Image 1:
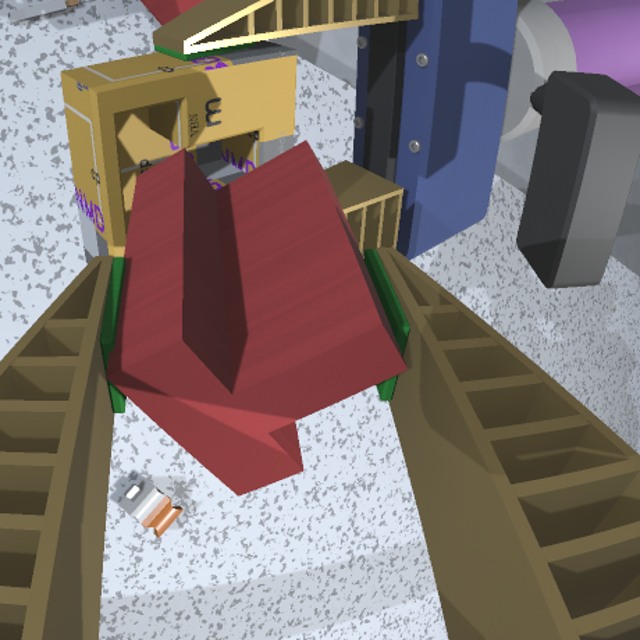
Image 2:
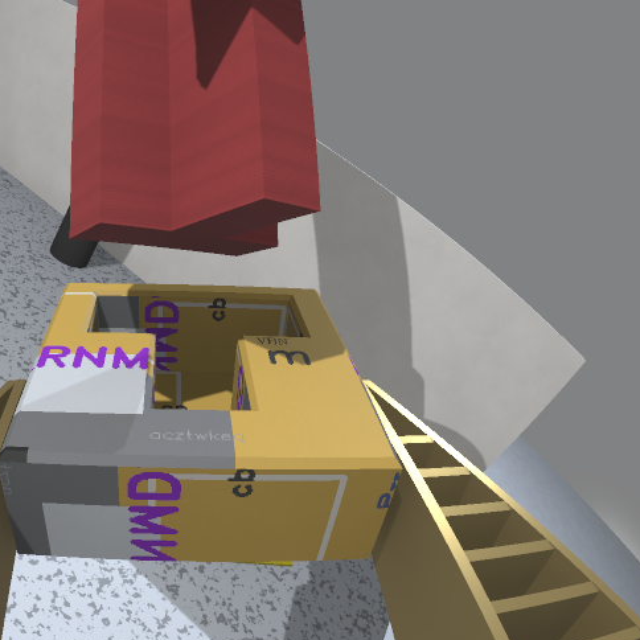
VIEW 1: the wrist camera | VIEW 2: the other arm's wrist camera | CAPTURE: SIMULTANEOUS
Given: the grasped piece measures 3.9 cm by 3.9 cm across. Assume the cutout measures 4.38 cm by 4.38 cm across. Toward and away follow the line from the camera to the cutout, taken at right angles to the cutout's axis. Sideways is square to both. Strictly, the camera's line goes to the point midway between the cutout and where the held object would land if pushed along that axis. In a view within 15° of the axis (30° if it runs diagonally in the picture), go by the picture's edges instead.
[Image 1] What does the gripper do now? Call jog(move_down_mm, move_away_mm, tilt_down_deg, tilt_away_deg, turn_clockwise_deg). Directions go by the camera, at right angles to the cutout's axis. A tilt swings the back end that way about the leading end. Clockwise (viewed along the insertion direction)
jog(2.4, 1.0, -21, 23, 31)
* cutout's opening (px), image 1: [197, 174]
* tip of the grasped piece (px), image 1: [247, 196]
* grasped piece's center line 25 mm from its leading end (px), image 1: [257, 253]
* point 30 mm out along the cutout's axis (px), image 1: [263, 218]
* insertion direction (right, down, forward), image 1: [-0.54, -0.44, 0.72]
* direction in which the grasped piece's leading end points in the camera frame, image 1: [-0.03, -0.55, 0.83]
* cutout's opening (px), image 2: [197, 339]
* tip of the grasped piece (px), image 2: [216, 228]
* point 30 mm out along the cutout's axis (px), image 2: [203, 186]
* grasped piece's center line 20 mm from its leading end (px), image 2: [213, 123]
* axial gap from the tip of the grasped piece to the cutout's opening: 22.7 mm
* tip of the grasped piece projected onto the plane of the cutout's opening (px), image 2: [210, 342]
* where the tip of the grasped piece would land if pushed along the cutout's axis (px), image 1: [199, 166]
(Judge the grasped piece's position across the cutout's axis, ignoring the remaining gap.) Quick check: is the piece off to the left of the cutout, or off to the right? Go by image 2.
It's off to the right.
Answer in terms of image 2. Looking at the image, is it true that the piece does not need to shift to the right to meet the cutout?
Yes
